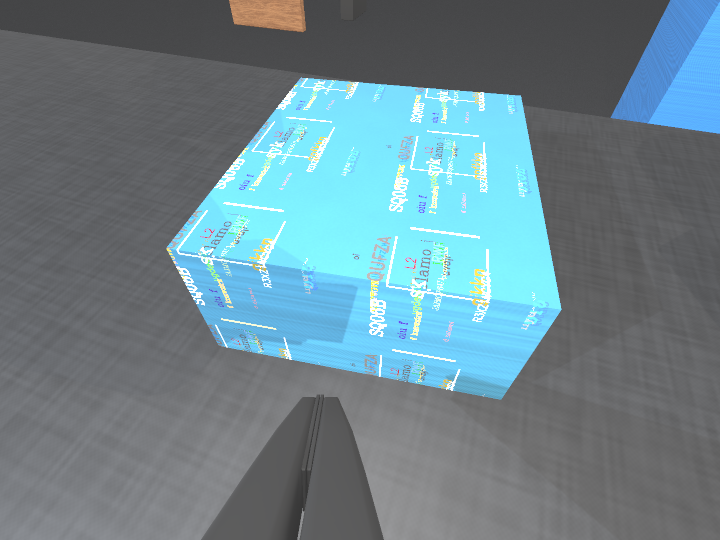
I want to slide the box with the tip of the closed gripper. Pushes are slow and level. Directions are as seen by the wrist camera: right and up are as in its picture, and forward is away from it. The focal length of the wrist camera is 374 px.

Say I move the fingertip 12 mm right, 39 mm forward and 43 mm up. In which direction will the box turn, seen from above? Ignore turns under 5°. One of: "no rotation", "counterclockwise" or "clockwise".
no rotation

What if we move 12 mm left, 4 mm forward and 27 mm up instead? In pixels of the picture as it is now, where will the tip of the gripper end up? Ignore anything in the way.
[277, 305]

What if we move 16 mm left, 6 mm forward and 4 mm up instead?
[264, 388]

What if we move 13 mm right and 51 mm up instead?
[372, 215]

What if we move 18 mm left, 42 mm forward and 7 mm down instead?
[284, 387]

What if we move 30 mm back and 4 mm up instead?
[303, 452]

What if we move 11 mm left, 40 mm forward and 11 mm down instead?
[301, 400]

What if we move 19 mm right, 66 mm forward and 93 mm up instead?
[380, 139]
